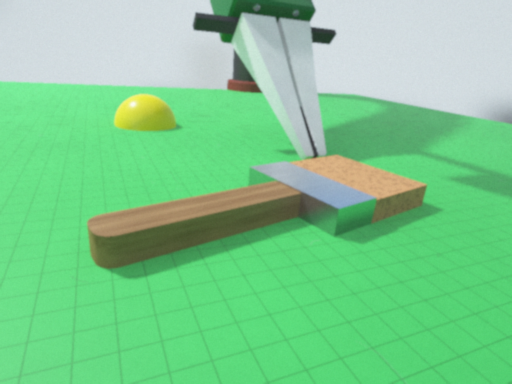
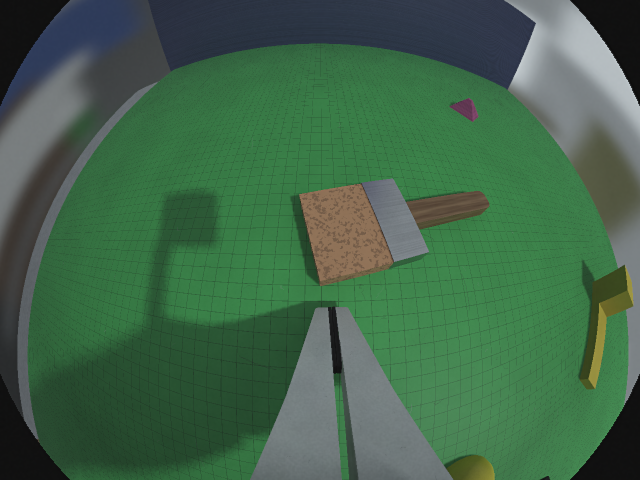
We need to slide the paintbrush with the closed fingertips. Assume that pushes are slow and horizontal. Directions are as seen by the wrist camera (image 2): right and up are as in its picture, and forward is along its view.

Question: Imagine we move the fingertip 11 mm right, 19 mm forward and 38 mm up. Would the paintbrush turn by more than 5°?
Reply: Yes
